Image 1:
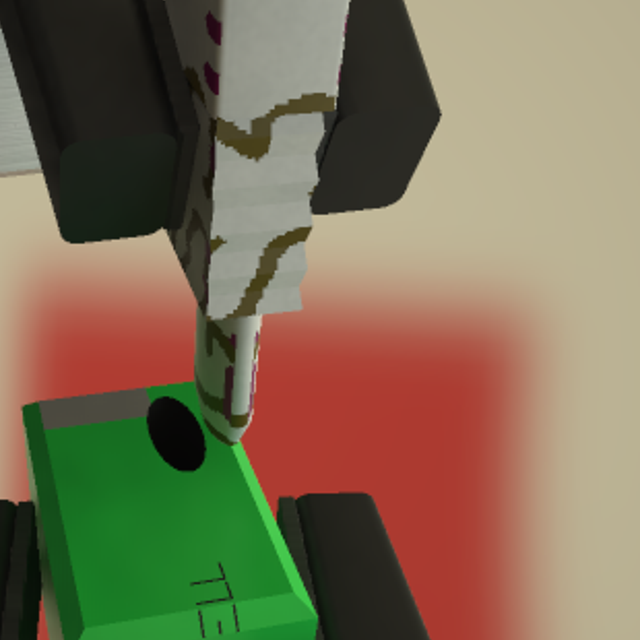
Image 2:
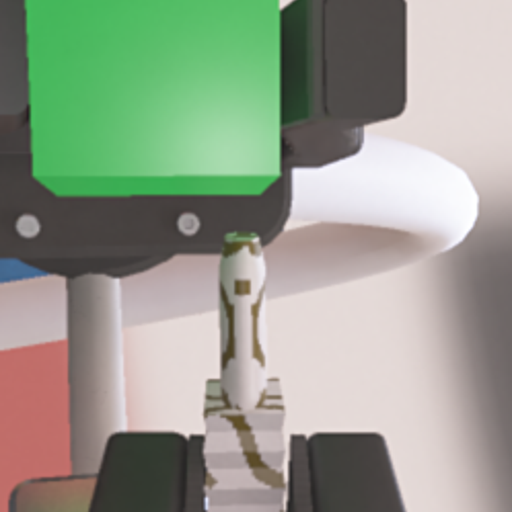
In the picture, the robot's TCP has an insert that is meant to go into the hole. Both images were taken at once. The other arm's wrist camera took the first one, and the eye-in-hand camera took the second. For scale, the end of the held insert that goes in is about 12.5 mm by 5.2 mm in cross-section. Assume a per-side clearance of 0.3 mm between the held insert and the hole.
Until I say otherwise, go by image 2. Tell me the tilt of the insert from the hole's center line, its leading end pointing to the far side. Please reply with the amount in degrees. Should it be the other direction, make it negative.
-2

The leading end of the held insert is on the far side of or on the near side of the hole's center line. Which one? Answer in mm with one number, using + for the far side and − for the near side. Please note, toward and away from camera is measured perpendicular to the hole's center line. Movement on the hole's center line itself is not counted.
4

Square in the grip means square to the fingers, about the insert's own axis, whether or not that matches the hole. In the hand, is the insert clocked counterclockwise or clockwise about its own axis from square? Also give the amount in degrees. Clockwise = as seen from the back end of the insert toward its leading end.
0°
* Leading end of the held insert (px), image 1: (220,417)
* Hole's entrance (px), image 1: (175,432)
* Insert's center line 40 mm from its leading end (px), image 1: (246,37)
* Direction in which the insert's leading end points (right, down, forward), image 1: [-0.02, 0.79, 0.62]
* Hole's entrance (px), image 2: (206,191)
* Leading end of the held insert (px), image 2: (241,236)
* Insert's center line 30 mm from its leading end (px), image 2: (244,492)
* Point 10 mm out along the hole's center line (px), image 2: (208,285)
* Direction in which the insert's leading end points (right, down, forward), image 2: [-0.01, -0.98, -0.19]
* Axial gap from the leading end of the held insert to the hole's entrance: 5 mm
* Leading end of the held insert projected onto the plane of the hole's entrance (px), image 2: (241,190)
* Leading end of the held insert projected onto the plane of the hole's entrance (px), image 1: (218,454)

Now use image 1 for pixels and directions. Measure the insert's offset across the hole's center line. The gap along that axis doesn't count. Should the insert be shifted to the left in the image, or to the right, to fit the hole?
It should be shifted to the left.

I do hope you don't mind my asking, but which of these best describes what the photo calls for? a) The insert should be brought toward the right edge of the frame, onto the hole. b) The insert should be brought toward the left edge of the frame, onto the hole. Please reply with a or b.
b

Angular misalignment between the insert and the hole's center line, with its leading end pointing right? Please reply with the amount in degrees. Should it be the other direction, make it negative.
-1

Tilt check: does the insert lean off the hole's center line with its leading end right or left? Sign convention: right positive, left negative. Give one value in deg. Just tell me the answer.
-1
